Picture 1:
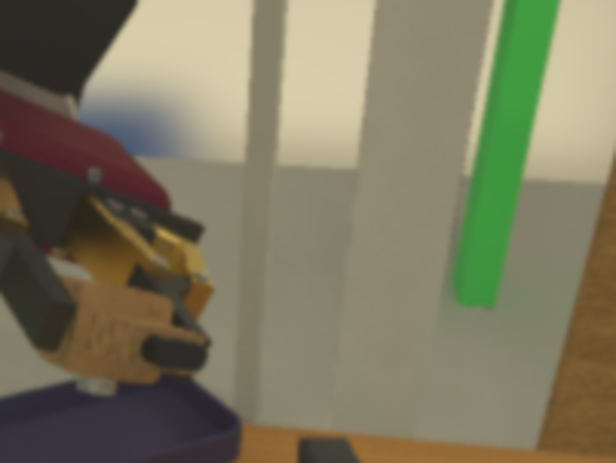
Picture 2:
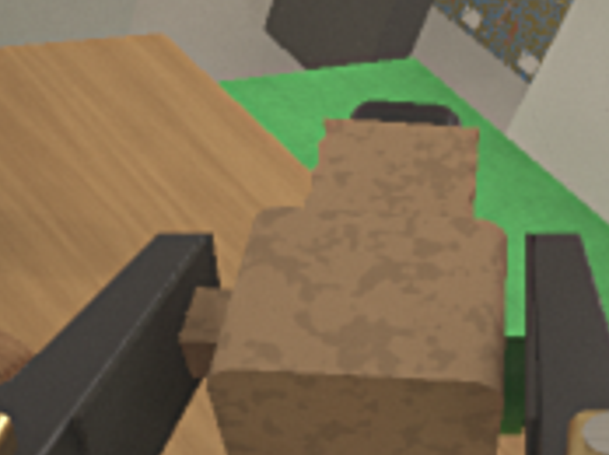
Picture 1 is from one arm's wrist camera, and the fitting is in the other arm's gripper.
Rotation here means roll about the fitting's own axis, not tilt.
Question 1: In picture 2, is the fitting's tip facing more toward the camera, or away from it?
Away
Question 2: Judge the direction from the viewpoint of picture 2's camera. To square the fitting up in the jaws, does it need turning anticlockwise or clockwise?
Anticlockwise
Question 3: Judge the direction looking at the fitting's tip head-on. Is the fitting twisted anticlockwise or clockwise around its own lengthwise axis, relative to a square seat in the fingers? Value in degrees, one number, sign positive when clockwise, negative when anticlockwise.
-4.7
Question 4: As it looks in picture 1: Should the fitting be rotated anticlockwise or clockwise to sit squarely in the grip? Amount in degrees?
4.7° clockwise
